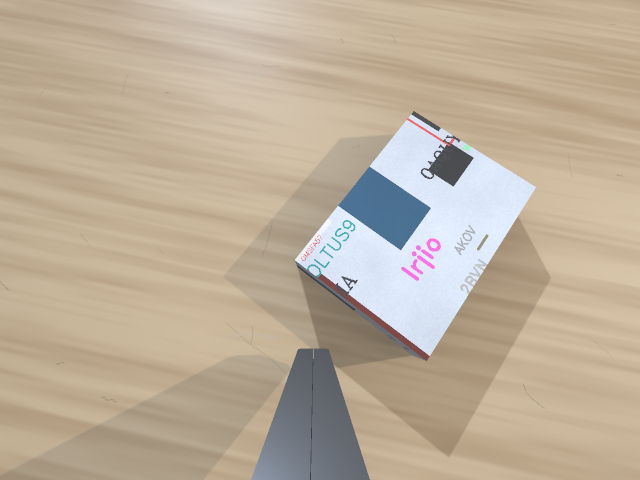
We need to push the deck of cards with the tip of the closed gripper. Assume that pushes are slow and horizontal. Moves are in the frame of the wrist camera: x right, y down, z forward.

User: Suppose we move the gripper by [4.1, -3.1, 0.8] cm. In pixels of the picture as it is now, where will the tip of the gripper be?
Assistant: [416, 271]

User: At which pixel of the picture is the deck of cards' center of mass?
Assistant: [413, 228]

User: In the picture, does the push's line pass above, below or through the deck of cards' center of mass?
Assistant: Below it

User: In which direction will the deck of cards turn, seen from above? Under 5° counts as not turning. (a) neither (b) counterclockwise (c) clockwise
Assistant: b
